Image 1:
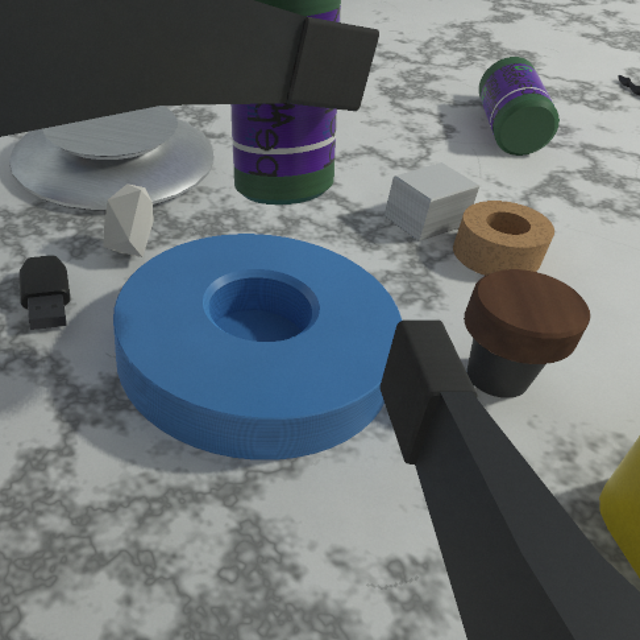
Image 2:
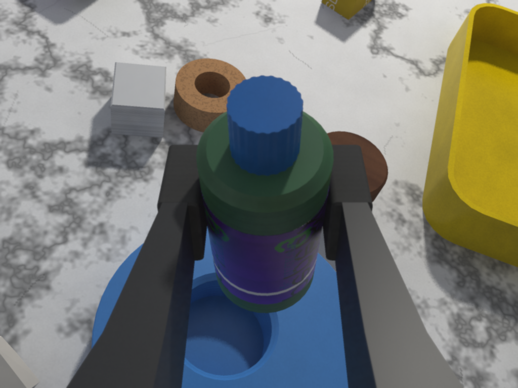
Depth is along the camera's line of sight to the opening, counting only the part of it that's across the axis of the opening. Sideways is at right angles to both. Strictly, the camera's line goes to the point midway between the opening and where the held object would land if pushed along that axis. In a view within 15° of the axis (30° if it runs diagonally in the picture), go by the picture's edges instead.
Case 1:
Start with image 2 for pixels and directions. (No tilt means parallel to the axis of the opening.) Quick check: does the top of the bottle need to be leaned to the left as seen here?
No.
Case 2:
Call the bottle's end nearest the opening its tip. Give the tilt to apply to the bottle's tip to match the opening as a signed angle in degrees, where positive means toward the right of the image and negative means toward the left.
-10°
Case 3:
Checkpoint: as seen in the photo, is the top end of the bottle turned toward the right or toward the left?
left
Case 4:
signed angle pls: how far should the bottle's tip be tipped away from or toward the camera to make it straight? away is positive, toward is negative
-5°
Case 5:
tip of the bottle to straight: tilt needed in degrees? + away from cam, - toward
-5°
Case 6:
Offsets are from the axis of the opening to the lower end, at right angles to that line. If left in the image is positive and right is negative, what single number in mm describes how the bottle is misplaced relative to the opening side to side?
-4.7 mm
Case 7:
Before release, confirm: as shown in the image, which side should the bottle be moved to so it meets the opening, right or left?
Left
